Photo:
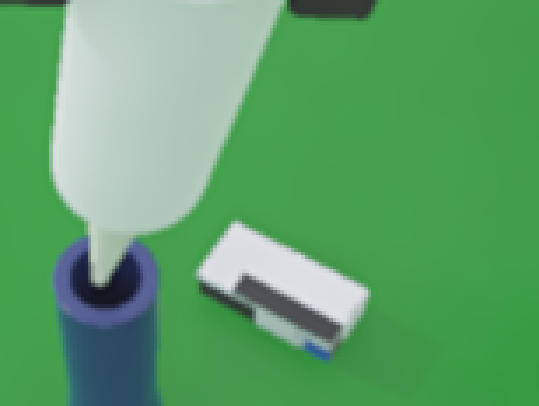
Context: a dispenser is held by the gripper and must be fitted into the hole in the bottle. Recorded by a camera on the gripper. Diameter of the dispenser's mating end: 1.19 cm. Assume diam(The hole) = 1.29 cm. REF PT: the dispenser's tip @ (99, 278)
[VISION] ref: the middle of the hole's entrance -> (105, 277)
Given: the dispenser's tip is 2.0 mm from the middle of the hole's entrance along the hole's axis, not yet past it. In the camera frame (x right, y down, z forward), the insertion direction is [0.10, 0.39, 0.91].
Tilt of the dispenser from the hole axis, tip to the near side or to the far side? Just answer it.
far side
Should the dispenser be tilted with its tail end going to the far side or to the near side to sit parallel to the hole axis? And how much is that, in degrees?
8° to the far side
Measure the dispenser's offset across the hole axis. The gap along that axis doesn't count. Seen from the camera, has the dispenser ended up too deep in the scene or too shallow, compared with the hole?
Too shallow
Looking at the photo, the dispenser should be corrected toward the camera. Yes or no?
No
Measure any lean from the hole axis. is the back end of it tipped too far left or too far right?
right
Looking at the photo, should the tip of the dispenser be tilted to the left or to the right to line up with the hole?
To the right.
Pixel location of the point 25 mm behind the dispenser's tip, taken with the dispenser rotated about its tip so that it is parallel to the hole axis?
(93, 201)
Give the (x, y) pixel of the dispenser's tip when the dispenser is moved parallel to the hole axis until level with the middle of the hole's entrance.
(100, 283)
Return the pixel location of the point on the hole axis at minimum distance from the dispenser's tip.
(105, 271)
